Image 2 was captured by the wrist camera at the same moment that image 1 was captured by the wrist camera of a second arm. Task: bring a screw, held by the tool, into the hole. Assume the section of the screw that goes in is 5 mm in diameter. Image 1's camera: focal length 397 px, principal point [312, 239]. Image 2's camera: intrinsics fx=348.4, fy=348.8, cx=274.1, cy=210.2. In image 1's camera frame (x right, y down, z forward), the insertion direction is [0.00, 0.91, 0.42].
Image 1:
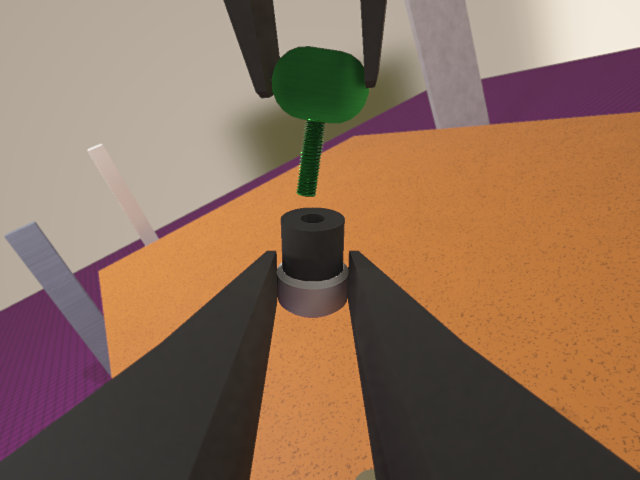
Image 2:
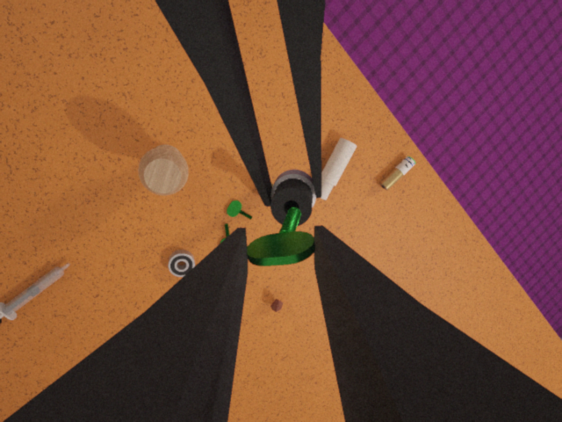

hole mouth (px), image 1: [312, 218]
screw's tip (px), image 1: [305, 194]
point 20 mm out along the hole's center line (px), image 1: [312, 136]
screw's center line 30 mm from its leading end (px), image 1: [324, 59]
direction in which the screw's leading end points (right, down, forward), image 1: [-0.13, 0.92, 0.36]
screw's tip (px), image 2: [294, 213]
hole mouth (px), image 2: [291, 207]
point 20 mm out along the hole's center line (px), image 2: [287, 228]
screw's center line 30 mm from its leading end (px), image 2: [276, 258]
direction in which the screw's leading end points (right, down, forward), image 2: [0.22, -0.42, 0.88]
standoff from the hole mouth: 6.2 mm
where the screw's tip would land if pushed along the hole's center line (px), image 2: [295, 207]
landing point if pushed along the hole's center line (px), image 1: [306, 218]

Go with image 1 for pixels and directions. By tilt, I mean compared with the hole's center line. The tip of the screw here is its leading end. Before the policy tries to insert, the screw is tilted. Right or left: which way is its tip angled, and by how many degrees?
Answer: Left, 7.8 degrees

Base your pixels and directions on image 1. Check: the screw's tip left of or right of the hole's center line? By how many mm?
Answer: left, 1.6 mm

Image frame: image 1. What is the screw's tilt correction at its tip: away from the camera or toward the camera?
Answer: The tip needs 3.4° away from the camera.

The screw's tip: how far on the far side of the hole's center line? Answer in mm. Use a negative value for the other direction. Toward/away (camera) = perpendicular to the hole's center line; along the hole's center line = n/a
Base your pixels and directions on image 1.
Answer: 0.2
